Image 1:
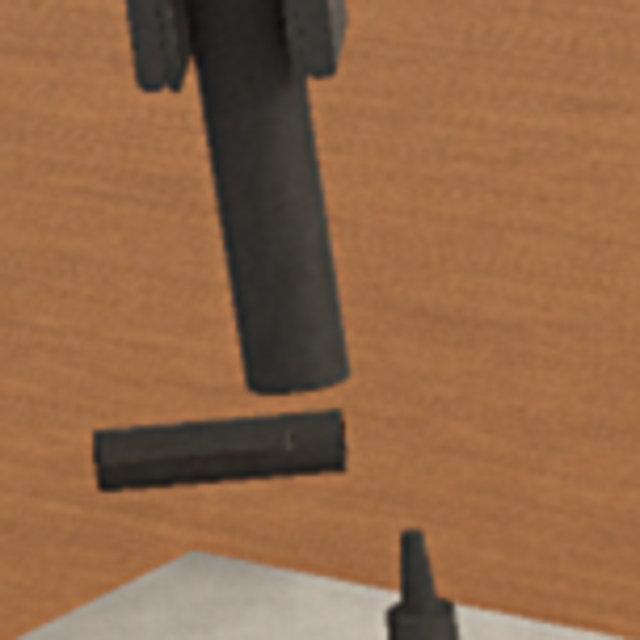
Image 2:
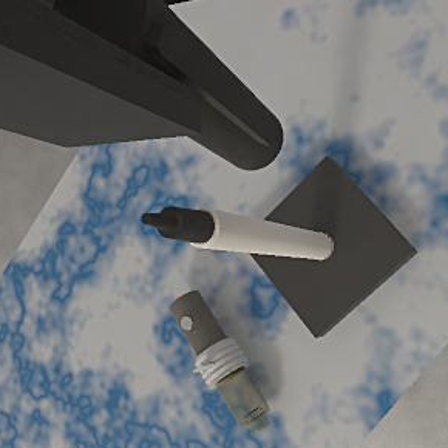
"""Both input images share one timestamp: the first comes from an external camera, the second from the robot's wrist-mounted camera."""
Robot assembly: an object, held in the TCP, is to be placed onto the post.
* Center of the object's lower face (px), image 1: (298, 383)
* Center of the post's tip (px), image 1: (411, 532)
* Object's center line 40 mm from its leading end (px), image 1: (242, 18)
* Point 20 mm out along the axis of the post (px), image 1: (391, 352)
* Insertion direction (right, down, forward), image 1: [0.07, 0.87, 0.49]
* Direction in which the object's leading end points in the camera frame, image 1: [0.12, 0.91, 0.39]
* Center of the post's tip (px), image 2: (145, 218)
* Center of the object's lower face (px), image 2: (253, 139)
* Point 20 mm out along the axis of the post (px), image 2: (77, 207)
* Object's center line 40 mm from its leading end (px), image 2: (132, 43)
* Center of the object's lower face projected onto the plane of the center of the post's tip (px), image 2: (270, 148)
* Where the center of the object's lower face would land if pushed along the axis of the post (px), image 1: (306, 447)
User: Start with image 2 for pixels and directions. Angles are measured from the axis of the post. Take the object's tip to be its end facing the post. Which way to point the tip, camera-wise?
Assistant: Toward the camera.
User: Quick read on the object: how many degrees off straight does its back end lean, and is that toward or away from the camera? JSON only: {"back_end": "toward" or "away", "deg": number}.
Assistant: {"back_end": "toward", "deg": 5}
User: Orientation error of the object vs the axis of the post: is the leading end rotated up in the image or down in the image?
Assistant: Down
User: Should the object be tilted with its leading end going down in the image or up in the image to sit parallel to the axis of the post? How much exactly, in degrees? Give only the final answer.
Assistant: Up, 4 deg
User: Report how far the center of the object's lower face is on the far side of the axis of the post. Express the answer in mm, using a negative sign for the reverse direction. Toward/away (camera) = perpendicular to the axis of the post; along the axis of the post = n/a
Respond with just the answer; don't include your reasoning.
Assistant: -25.0
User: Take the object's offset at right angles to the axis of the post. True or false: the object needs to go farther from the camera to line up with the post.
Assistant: True
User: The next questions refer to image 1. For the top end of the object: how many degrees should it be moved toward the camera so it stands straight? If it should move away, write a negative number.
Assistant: +7°
